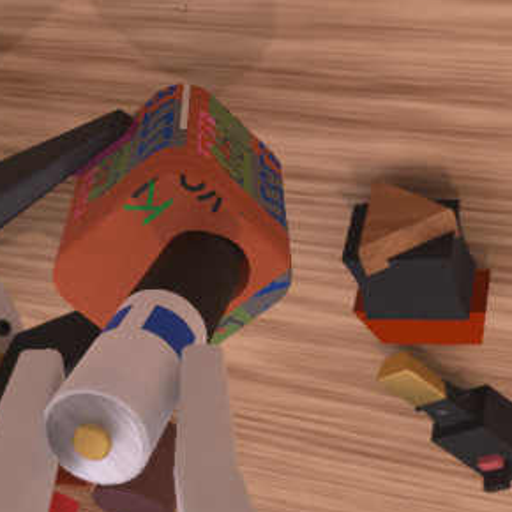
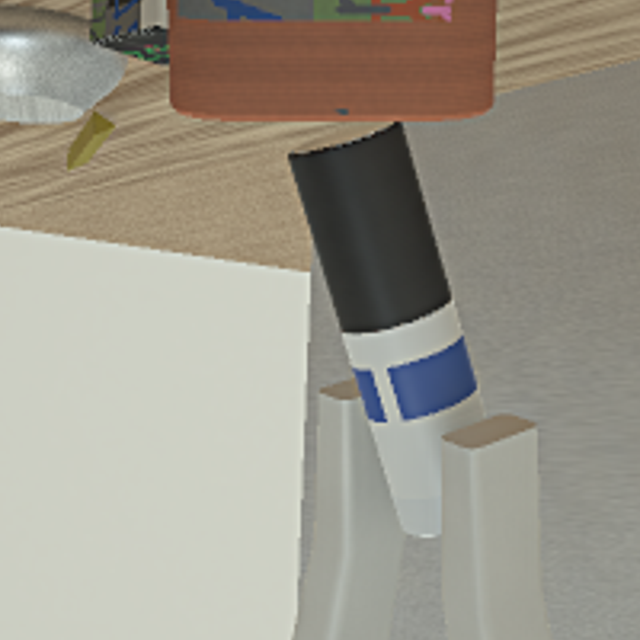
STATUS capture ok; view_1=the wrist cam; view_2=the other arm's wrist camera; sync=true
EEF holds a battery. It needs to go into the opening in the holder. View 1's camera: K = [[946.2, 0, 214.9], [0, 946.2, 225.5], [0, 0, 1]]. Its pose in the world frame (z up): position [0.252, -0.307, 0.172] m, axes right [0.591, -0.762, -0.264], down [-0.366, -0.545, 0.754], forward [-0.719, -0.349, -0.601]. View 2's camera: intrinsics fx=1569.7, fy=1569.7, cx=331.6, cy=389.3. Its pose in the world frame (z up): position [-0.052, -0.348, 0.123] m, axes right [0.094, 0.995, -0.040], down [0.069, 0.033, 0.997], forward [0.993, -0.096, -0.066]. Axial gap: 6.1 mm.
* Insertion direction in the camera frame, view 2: [0.00, -0.94, -0.33]
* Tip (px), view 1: x=201, y=267

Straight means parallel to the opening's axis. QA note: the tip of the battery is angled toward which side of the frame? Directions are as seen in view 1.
Right

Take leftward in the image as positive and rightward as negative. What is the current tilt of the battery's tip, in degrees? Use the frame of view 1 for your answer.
-14.3°
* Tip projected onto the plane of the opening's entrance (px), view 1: x=201, y=247

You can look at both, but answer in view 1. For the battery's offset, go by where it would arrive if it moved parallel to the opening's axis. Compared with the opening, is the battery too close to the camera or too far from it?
Too close

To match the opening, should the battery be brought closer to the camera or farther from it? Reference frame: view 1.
Farther
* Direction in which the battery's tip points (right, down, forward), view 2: [-0.29, -0.92, -0.26]
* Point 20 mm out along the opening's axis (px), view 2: x=310, y=256
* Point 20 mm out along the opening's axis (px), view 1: x=200, y=344
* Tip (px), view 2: x=343, y=135
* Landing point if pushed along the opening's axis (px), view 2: x=343, y=84
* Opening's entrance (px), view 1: x=203, y=271

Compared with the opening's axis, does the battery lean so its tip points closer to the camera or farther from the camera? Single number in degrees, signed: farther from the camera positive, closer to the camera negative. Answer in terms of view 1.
9.5
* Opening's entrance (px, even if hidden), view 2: x=309, y=88
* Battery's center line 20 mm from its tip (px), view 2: x=390, y=293
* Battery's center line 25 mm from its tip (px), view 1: x=156, y=339

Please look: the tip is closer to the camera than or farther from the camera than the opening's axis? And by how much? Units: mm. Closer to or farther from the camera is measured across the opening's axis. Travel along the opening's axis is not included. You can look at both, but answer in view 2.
3.4 mm farther

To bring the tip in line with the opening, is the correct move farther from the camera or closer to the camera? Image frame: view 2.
Closer

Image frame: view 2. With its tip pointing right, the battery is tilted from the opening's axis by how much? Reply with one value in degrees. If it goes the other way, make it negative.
-16.8
